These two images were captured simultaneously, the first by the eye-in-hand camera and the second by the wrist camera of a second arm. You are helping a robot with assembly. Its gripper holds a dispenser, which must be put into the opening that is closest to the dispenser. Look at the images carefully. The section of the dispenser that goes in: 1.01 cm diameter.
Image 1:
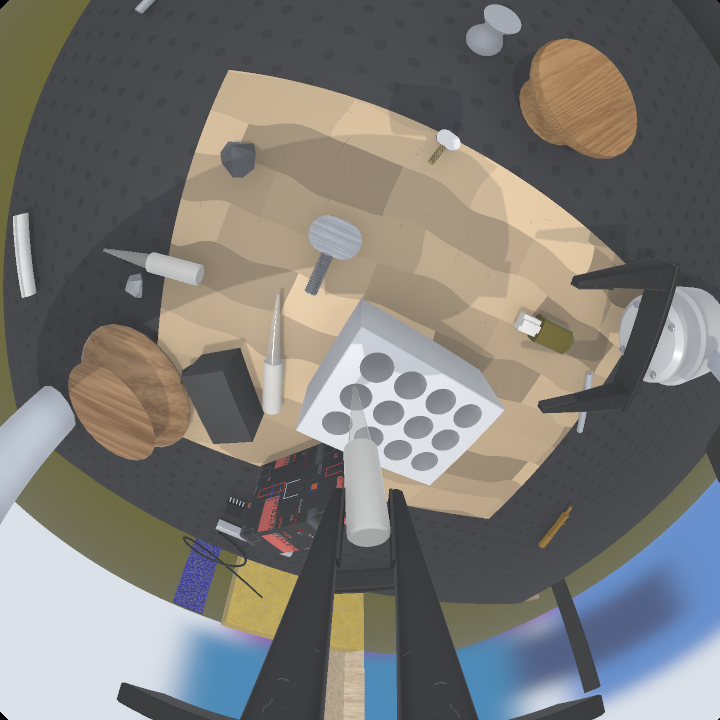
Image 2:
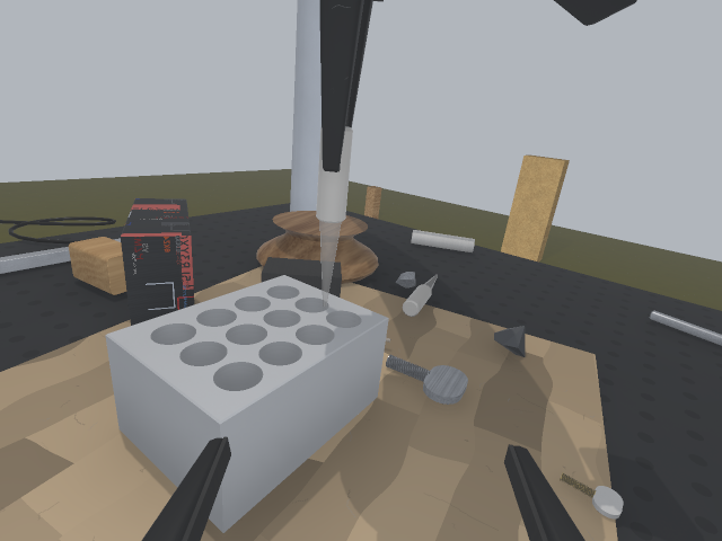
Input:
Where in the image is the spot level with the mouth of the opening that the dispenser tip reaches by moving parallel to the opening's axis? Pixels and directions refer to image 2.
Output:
[324, 305]
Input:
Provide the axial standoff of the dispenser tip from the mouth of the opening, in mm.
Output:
0
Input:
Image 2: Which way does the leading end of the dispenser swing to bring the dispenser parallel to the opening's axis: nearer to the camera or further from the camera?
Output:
nearer
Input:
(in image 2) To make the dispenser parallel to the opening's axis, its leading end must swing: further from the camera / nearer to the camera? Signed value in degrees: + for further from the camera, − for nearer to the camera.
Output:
-4
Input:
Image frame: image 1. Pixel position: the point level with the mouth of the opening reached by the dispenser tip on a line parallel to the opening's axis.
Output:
[354, 387]
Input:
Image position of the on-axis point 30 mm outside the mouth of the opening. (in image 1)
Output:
[355, 435]
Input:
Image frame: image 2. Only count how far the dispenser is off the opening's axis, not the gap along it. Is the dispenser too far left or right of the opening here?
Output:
right
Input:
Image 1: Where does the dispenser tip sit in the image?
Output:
[354, 387]
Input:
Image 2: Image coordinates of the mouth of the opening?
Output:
[312, 304]
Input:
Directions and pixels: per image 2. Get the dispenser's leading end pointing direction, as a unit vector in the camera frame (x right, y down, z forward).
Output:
[-0.10, 0.90, 0.42]
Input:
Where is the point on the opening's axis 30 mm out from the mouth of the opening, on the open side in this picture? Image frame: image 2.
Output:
[315, 248]
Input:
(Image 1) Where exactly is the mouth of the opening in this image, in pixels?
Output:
[356, 397]
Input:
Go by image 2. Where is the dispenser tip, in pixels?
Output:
[324, 305]
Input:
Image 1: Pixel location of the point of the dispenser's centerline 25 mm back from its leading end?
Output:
[357, 417]
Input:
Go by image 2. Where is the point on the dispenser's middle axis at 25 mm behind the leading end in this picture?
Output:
[327, 260]
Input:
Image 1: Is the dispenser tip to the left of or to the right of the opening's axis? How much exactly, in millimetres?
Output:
1 mm left
